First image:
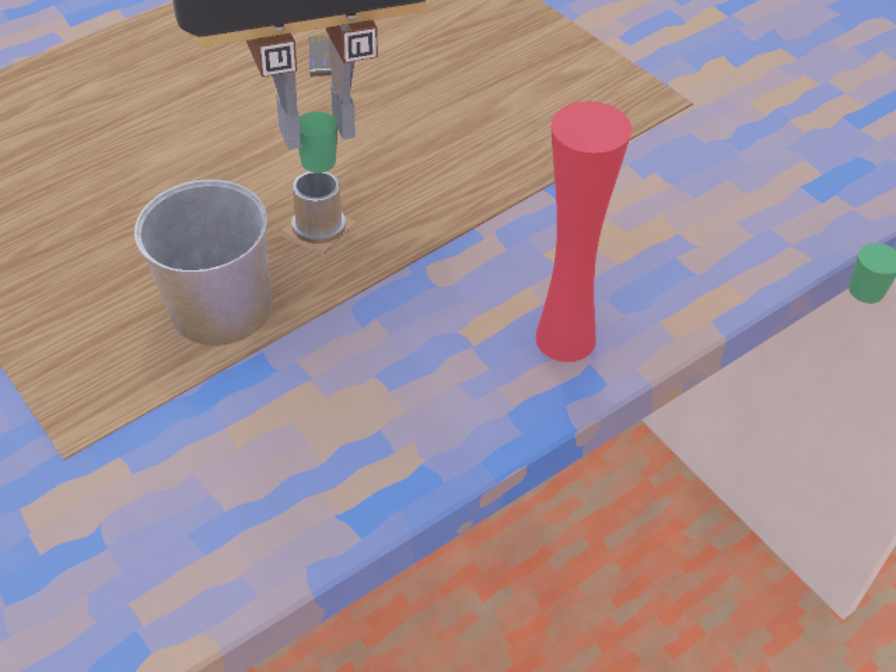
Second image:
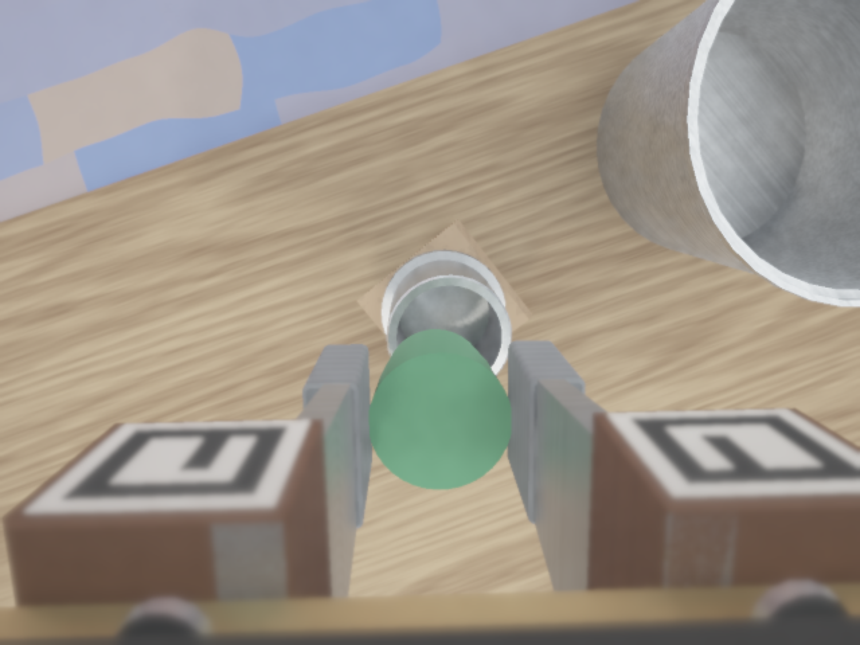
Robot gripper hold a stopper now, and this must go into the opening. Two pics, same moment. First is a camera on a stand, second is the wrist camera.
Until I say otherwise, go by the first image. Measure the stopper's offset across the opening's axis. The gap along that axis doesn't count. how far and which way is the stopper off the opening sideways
2 mm right
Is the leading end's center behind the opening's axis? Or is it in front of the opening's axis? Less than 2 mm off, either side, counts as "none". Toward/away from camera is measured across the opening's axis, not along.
behind
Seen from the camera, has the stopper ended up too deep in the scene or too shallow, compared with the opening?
Too deep
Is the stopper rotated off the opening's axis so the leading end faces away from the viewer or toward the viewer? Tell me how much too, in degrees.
0°
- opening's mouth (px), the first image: (316,184)
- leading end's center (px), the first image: (318,162)
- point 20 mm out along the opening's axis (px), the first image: (314,154)
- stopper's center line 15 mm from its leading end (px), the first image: (316,138)
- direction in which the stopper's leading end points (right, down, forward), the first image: [-0.04, 0.69, 0.72]
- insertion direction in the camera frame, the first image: [-0.04, 0.69, 0.72]
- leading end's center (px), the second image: (435,376)
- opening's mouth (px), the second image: (449,337)
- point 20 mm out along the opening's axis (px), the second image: (455,364)
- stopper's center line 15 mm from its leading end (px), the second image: (438,403)
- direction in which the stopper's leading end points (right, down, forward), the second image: [-0.02, -0.21, 0.98]
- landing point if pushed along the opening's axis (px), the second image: (433,361)
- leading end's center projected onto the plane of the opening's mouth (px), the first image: (319,178)
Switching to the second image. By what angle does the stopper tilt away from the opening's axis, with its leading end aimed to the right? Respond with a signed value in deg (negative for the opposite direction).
0
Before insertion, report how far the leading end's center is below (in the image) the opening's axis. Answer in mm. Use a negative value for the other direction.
+5
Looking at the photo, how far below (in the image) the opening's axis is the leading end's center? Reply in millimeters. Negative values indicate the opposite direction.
+5
